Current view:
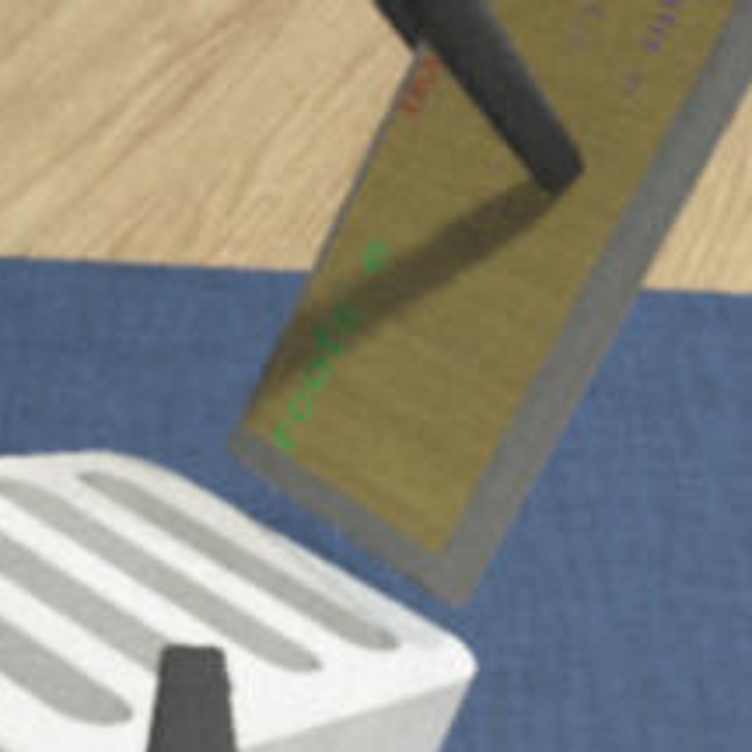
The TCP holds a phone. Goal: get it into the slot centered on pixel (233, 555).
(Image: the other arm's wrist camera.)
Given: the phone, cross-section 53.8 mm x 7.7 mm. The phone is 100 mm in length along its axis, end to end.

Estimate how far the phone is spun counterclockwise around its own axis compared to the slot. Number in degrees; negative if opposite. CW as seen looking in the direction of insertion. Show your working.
Across its tip, its midline runs from (235, 455) to (451, 604)
Matched to the slot, that would run from (204, 445) to (479, 611)
So it's rolled about 17° clockwise
Final answer: -17

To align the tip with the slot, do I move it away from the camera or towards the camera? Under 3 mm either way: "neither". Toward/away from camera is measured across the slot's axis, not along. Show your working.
Tip at (336, 524), slot at (233, 555)
Gap along the axis ≈ 8.0 mm
Pushed straight in, it lands at (316, 573)
Its miss has a component of 12.4 px away from the camera
Scale that way ≈ 2.19 px/mm
Offset = 12.4 / 2.19 = 5.7 mm
Final answer: towards

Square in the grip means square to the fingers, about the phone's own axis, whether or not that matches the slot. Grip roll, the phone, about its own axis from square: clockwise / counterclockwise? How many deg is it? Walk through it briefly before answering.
Across its tip, its midline runs from (235, 455) to (451, 604)
Square in the fingers, that would run from (302, 483) to (377, 574)
So it's rolled about 29° counterclockwise
Final answer: counterclockwise, 29°

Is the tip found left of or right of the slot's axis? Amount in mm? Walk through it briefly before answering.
Tip at (336, 524), slot at (233, 555)
Gap along the axis ≈ 8.0 mm
Pushed straight in, it lands at (316, 573)
Its miss has a component of 84.9 px right
Scale that way ≈ 6.81 px/mm
Offset = 84.9 / 6.81 = 12.5 mm
Final answer: right, 12.5 mm

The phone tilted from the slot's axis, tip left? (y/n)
yes

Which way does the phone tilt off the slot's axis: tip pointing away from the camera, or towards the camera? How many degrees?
towards, 9°

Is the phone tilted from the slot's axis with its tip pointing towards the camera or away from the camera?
towards
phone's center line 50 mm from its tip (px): (505, 195)
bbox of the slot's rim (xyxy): [64, 467, 412, 656]
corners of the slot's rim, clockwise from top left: (64, 471), (114, 467), (412, 644), (369, 656)
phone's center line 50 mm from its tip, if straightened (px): (470, 179)
